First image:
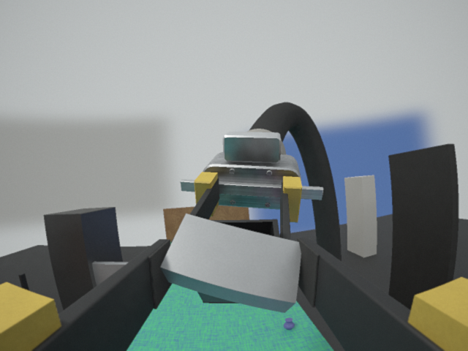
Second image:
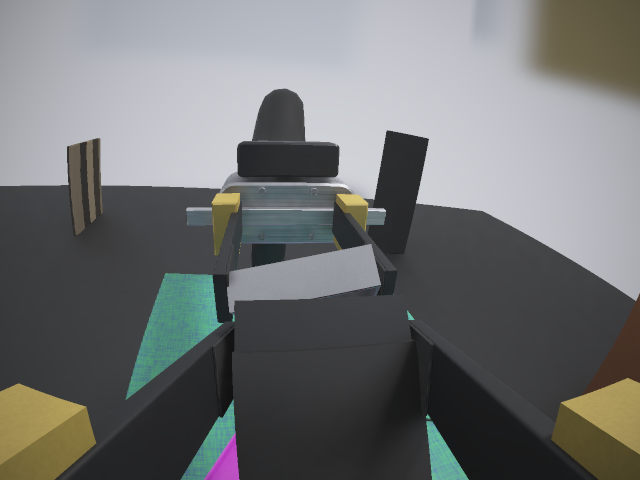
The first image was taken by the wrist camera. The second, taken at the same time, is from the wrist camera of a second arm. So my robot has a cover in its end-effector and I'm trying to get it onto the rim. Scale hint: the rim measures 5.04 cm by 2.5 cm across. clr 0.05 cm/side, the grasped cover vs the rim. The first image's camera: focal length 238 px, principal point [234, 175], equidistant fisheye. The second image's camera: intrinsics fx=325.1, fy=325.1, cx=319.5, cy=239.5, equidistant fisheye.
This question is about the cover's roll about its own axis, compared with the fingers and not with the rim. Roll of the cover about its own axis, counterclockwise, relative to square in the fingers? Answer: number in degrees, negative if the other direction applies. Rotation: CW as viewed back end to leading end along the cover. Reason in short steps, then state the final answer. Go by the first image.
Across its leading end, its midline runs from [177, 255] to [288, 284]
Square in the fingers, that would run from [173, 267] to [288, 271]
So it's rolled about 15° clockwise
Final answer: -15

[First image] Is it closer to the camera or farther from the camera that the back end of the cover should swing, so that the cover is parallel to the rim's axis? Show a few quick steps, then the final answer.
If it were straight, the cover would be seen about 20° from end-on
It's seen about 24° from end-on
Its back end leans 24 - 20 = 4° farther from the camera, so its leading end points closer to the camera
Final answer: Closer

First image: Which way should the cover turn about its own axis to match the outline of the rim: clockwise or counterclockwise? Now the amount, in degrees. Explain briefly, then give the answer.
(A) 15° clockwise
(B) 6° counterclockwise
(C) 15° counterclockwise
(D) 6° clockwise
Across its leading end, its midline runs from [177, 255] to [288, 284]
Matched to the rim, that would run from [173, 268] to [288, 271]
So it's rolled about 15° clockwise
Final answer: C

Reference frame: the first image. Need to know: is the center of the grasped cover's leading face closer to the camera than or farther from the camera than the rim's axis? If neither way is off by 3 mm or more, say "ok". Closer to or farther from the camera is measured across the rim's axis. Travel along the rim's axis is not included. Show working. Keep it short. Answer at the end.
The first image: leading end at [232, 271], rim at [232, 239]
The second image: leading end at [308, 307], rim at [316, 309]
Let g be the gap along the axis, d the offset away from the first image's camera, and s the offset to the right in the first image
s ≈ -0.5 mm
In the first image it looks -14.9 mm out along the axis: 0.46 g + 0.89 d = -14.9
In the second image it looks 1.1 mm out along the axis: 0.97 g + 0.24 d + 0.04 s = 1.1
Solving: g = 6.1 mm, d = -19.9 mm
Final answer: Closer

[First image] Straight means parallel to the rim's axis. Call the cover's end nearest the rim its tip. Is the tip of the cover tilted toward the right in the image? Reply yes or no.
no

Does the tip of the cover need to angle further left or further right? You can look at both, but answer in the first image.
Further right
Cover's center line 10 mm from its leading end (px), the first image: [234, 262]
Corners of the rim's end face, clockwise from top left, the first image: [187, 219], [277, 219], [282, 260], [183, 261]
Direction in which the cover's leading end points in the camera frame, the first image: [-0.10, 0.73, 0.68]
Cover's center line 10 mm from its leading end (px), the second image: [304, 282]
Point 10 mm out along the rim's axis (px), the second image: [314, 280]
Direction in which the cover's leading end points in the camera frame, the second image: [0.17, 0.92, -0.36]
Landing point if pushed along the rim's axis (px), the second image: [310, 322]
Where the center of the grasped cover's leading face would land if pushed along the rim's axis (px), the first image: [232, 275]

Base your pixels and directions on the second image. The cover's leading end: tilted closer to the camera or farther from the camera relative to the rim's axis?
Farther

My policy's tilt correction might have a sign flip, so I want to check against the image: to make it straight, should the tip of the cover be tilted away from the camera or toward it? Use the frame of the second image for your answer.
The tip should be tilted toward the camera.

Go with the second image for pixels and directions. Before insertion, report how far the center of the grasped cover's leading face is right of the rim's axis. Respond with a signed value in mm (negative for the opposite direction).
-2.8

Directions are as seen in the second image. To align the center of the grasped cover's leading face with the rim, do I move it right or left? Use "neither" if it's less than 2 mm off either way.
Right
